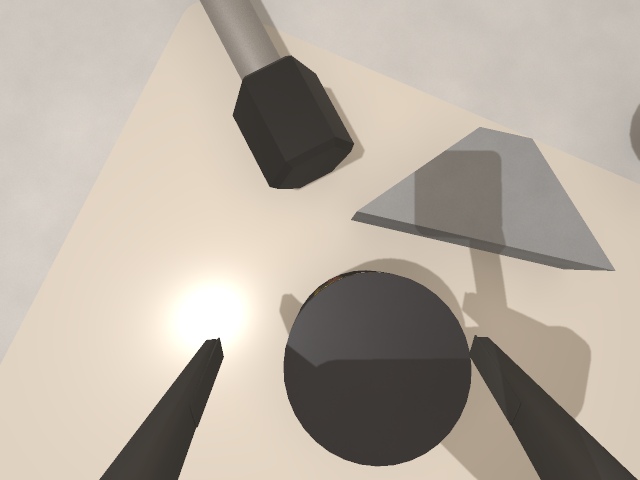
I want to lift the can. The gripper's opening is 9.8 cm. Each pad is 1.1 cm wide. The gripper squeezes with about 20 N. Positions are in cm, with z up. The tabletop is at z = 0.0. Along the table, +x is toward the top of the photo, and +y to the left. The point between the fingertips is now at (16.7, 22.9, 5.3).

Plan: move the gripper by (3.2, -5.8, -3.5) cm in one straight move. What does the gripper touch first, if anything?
The can

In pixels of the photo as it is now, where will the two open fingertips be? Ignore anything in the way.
(358, 265) and (546, 263)

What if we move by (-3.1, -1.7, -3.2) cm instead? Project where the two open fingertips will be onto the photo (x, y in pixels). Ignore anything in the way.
(275, 391) and (473, 390)

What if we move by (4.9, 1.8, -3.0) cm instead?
(208, 231) and (401, 229)
